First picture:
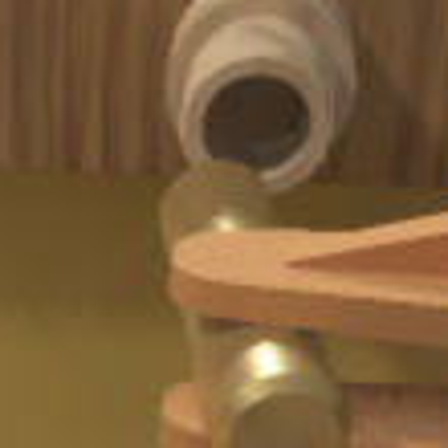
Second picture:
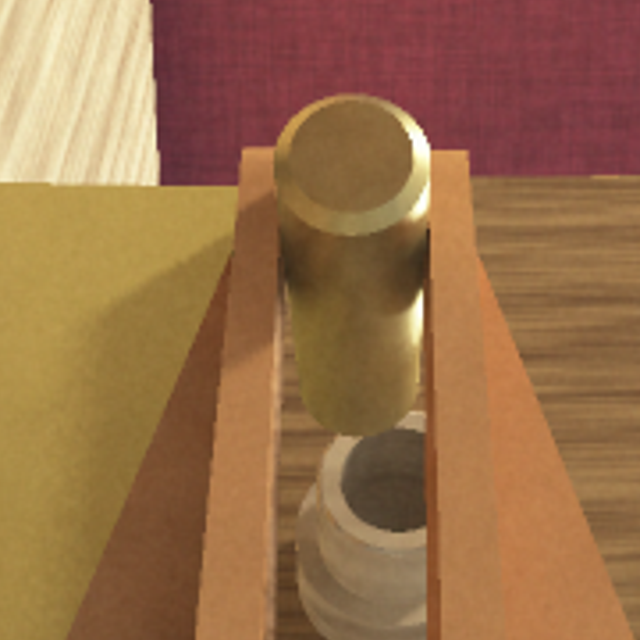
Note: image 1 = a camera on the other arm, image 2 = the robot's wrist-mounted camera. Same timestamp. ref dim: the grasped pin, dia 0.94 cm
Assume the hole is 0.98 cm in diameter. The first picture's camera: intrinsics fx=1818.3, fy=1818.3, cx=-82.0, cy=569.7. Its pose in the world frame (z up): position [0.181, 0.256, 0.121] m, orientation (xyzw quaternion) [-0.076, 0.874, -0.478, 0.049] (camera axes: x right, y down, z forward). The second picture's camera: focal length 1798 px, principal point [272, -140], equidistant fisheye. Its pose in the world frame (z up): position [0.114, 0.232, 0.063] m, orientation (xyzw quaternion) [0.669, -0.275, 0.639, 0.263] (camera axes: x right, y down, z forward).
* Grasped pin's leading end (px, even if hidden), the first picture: [214, 207]
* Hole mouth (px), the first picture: [256, 128]
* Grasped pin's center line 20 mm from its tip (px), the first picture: [244, 309]
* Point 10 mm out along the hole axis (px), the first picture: [253, 167]
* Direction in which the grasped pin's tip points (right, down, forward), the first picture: [0.02, -0.55, 0.83]
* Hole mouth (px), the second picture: [398, 479]
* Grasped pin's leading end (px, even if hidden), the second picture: [358, 385]
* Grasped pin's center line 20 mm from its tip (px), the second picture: [355, 288]
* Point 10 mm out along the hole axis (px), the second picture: [402, 424]
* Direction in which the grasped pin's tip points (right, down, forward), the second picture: [0.05, 0.59, 0.81]
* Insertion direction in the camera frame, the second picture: [0.03, 0.71, 0.70]
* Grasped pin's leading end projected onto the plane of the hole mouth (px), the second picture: [357, 447]
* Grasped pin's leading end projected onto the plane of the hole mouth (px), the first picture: [219, 163]
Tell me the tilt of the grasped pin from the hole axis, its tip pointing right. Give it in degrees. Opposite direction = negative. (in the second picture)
1
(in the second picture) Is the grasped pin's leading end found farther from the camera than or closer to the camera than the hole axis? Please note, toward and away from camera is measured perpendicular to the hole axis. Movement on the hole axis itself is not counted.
Farther
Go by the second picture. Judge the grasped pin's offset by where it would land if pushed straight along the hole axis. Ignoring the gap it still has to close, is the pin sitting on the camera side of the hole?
No
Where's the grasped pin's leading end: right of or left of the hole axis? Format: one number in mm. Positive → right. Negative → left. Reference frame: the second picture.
-3.5
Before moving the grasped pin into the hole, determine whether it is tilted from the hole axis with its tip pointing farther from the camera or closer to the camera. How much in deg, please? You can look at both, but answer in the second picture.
9 degrees farther
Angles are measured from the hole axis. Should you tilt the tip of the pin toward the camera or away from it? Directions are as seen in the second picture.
toward
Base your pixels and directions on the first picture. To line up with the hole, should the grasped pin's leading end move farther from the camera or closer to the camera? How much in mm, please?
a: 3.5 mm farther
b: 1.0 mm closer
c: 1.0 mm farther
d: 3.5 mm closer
d
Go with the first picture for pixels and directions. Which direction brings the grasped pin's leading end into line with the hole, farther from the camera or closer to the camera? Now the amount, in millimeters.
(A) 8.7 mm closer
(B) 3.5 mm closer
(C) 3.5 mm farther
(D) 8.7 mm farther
B
